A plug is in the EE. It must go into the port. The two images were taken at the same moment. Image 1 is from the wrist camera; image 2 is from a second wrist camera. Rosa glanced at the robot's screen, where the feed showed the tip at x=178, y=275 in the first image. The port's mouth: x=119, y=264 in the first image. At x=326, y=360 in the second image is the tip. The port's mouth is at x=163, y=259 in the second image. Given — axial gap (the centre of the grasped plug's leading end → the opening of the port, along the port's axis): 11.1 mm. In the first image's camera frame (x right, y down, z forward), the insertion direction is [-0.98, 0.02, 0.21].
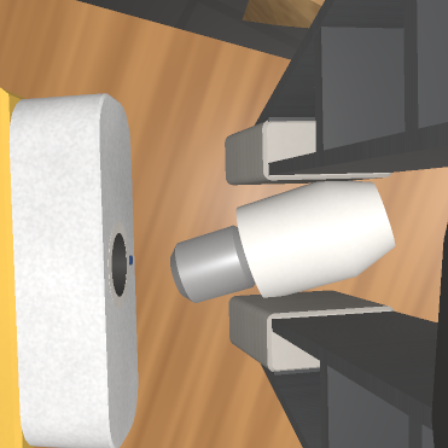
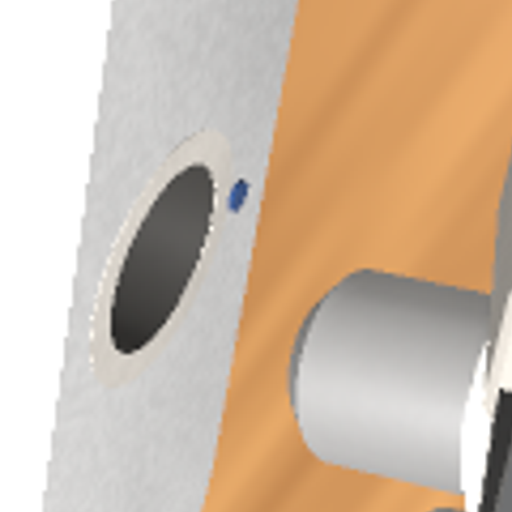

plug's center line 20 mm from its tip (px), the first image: x=286, y=243
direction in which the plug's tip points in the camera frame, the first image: [-0.90, 0.30, 0.31]
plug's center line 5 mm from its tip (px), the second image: x=400, y=377
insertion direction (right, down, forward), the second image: [-0.91, -0.38, 0.18]
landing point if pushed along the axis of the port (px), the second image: x=158, y=287
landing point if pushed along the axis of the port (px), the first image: x=119, y=275
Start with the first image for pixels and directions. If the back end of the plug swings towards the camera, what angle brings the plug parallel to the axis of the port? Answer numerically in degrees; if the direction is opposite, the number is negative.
-8.2
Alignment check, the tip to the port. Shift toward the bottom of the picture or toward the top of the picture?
up
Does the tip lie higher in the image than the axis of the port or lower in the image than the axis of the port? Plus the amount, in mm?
2 mm lower
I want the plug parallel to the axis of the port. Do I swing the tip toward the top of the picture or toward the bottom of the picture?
up
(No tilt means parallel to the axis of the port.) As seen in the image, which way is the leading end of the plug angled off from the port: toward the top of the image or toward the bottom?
bottom
